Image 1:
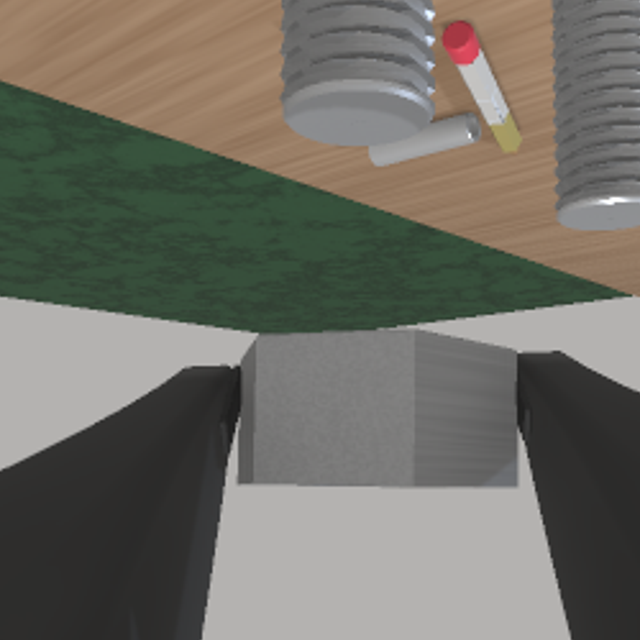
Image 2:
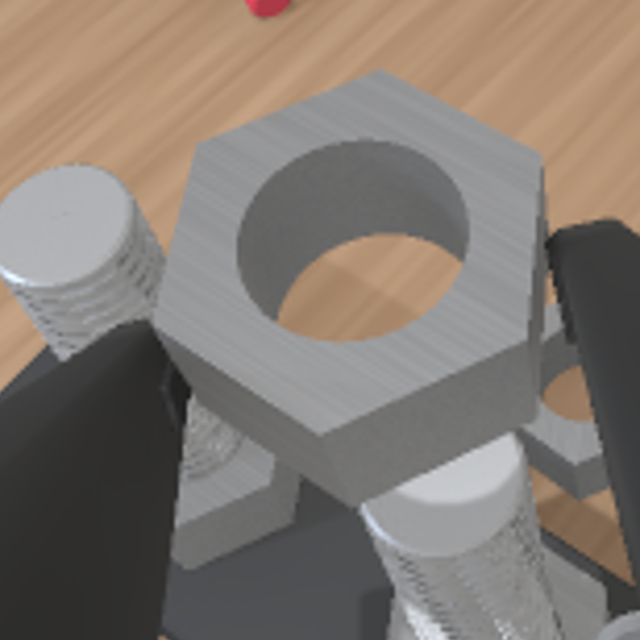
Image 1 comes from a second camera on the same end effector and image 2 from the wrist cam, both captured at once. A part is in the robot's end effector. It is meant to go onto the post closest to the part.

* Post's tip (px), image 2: (440, 472)

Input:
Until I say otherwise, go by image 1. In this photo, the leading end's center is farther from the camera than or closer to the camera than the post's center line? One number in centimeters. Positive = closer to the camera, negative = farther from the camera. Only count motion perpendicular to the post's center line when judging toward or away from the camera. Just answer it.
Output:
-0.30

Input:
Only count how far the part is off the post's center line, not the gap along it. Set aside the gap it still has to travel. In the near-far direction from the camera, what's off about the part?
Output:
It's too far from the camera.

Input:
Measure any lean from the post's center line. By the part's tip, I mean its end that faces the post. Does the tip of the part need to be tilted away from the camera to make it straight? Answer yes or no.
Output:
no

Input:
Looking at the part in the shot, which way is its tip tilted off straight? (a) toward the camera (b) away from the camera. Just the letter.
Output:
b
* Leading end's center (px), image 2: (380, 324)

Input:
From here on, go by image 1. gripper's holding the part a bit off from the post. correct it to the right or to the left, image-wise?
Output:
to the left

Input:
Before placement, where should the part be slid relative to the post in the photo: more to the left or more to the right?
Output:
It should be slid more to the left.
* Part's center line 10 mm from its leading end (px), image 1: (371, 431)
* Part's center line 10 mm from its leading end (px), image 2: (364, 275)
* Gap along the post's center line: 2.95 cm
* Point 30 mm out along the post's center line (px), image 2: (400, 345)
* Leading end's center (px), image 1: (372, 353)
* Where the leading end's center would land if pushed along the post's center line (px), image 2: (422, 451)
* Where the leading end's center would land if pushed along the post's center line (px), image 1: (371, 129)
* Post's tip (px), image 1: (358, 120)
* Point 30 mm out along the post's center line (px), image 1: (359, 355)

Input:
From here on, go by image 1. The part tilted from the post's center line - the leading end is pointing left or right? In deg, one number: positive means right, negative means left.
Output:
1

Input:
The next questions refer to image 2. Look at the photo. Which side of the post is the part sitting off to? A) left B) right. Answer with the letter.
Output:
A

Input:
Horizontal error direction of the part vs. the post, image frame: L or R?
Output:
L
